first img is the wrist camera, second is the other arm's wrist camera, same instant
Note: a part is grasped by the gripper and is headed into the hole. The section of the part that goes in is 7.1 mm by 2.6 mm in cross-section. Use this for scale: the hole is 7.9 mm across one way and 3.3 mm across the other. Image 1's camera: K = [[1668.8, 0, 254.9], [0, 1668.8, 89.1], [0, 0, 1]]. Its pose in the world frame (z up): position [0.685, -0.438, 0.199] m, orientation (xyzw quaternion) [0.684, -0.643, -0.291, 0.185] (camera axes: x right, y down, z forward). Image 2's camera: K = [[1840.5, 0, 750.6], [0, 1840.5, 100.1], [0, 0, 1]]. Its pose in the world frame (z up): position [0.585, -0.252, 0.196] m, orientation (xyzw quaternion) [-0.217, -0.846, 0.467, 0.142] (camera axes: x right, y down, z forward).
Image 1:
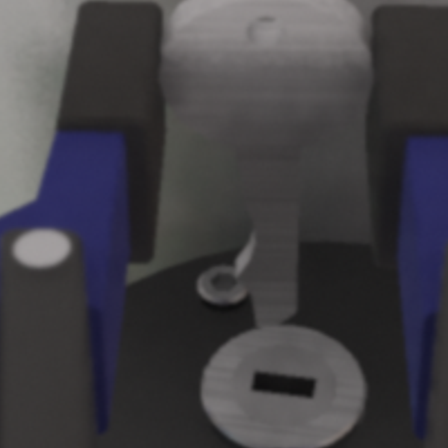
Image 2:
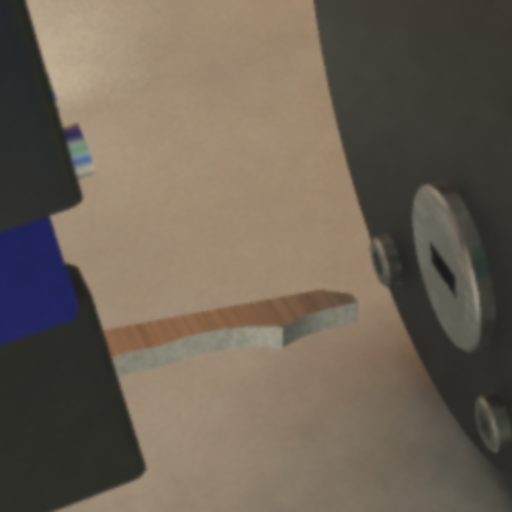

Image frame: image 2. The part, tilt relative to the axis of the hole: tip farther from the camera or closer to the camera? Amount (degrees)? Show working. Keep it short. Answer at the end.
If it were straight, the part would be seen about 77° from end-on
It's seen about 74° from end-on
Its tail end leans 77 - 74 = 3° closer to the camera, so its tip points farther from the camera
=> farther, 3°

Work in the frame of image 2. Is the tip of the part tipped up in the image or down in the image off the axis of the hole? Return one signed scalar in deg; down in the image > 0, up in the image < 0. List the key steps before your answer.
Tip at [355, 307]
20 mm back along its center line: [178, 342]
If it were straight, that would be at [180, 359]
The difference has a component of 17.0 px up in the image
At about 9.12 px/mm, that's 17.0 / 9.12 = 1.9 mm
Its tail end leans asin(1.9 / 20) = 5° that way, so its tip points down in the image
=> 5

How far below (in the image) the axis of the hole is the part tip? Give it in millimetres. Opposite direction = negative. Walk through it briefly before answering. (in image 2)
Tip at [355, 307], hole at [443, 269]
Gap along the axis ≈ 11.7 mm
Pushed straight in, it lands at [450, 279]
Its miss has a component of 12.0 px down in the image
Scale that way ≈ 8.48 px/mm
Offset = 12.0 / 8.48 = 1.4 mm
=> 1.4

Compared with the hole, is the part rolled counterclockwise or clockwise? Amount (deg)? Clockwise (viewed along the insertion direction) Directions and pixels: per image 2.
counterclockwise, 8°

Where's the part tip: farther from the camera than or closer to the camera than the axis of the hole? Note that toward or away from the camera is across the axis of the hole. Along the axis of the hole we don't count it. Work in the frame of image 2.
closer

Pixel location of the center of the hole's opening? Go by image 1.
[283, 384]

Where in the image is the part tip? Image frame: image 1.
[265, 318]

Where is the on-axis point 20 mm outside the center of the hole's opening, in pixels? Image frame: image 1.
[286, 271]

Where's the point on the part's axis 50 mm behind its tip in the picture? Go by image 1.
[266, 14]

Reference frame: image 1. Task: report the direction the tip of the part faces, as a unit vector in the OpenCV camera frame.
[0.00, 0.70, 0.72]

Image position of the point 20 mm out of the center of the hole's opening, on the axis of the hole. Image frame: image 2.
[278, 317]

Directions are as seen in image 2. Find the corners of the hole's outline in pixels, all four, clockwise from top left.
[430, 240], [455, 276], [456, 298], [431, 262]

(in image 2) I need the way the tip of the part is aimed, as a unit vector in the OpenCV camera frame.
[0.86, -0.13, 0.49]

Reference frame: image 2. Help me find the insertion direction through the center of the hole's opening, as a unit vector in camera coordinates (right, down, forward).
[0.87, -0.23, 0.44]

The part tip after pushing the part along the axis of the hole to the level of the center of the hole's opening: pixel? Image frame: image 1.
[265, 382]

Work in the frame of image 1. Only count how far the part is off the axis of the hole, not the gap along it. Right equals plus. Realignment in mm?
2.3 mm

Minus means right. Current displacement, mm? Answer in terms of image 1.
2.3 mm
